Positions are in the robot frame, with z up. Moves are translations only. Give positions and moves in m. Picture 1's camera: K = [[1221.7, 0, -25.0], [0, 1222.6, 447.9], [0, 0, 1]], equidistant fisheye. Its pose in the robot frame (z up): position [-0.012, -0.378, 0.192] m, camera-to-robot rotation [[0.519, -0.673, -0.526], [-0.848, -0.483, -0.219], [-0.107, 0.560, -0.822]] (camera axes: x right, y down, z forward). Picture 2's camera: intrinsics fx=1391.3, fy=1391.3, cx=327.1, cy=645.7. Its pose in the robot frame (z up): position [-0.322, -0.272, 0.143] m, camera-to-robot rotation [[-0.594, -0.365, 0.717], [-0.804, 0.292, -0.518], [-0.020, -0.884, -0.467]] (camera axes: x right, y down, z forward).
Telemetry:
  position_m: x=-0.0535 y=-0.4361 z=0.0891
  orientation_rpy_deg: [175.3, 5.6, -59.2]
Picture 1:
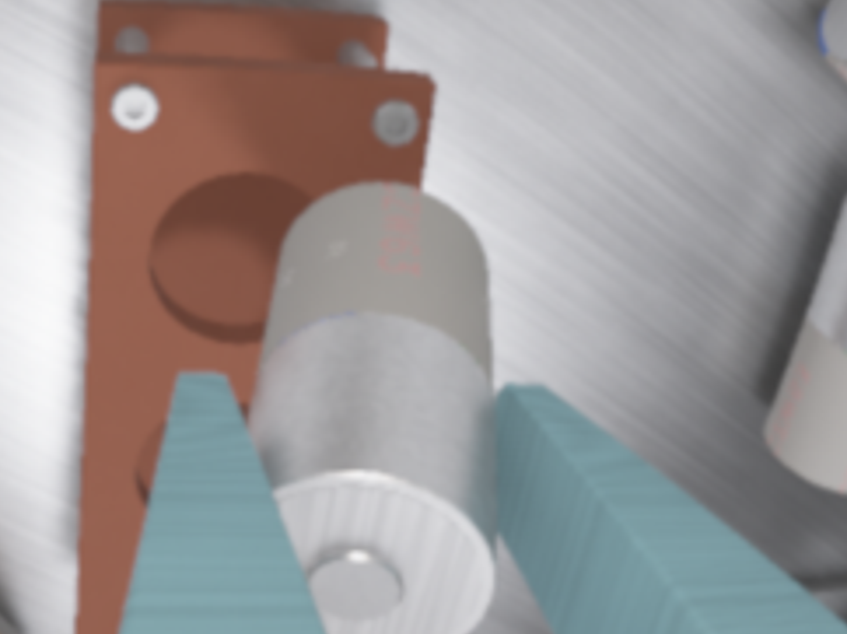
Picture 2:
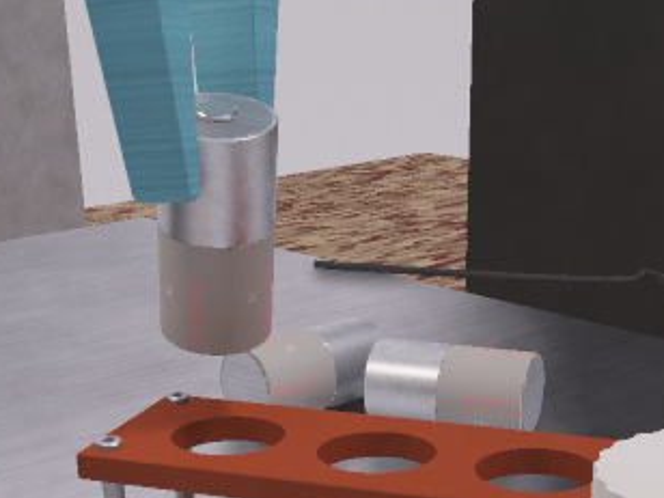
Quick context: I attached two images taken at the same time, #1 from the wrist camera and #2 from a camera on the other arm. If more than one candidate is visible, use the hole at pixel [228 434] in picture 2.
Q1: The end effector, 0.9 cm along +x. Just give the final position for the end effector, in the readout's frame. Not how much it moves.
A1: x=-0.0445 y=-0.4361 z=0.0891
